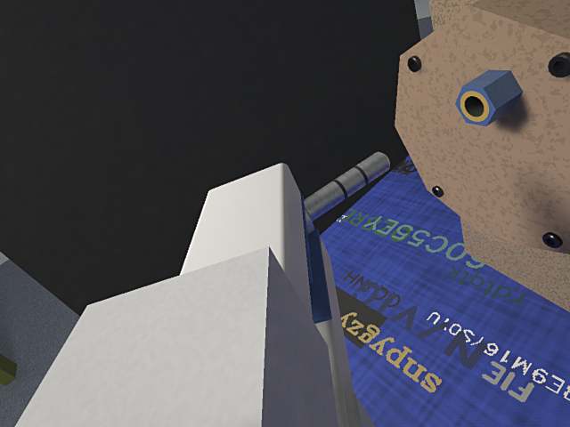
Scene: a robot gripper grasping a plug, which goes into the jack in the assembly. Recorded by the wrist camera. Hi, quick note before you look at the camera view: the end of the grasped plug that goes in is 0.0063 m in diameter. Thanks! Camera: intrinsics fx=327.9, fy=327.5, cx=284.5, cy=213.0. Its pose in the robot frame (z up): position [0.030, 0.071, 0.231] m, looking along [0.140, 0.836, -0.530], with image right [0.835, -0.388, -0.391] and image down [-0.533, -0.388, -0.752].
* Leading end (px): (384, 159)
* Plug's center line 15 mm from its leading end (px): (344, 186)
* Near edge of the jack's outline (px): (482, 101)
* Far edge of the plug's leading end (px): (381, 161)
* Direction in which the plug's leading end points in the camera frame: [0.82, -0.54, 0.17]
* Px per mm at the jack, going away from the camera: 2.5
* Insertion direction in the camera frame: [0.83, -0.53, 0.14]
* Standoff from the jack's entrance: 34 mm
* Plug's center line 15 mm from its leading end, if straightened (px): (343, 185)
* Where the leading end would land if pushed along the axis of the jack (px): (472, 103)
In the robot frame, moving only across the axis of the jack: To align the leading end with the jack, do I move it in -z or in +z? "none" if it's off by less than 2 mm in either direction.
none
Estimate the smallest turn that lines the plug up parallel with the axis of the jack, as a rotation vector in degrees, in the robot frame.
[0, 0, -2]
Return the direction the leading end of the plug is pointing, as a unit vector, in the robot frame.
[1.00, 0.03, -0.01]
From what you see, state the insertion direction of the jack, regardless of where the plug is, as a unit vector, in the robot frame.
[1.00, 0.00, 0.00]
